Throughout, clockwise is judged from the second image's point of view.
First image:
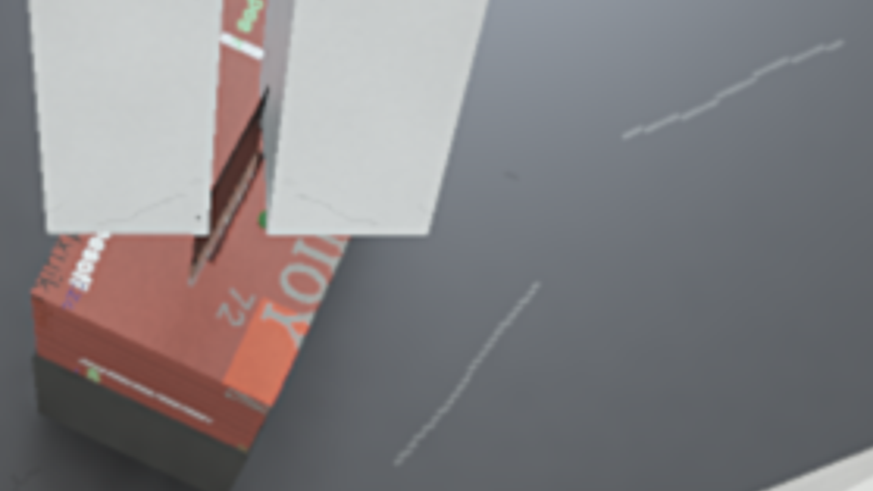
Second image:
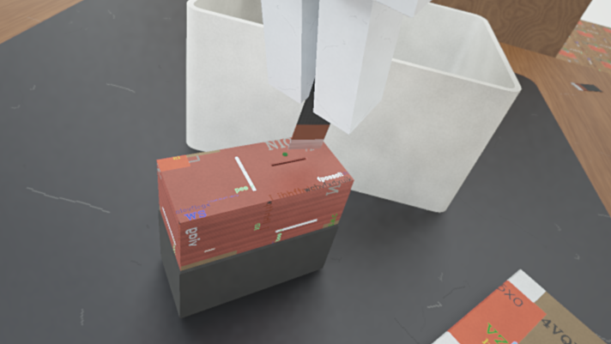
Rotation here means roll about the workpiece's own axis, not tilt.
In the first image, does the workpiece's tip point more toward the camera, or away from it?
away

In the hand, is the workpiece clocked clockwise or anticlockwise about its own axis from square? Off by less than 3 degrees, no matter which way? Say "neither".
clockwise

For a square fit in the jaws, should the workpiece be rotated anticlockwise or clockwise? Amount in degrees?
28 degrees anticlockwise
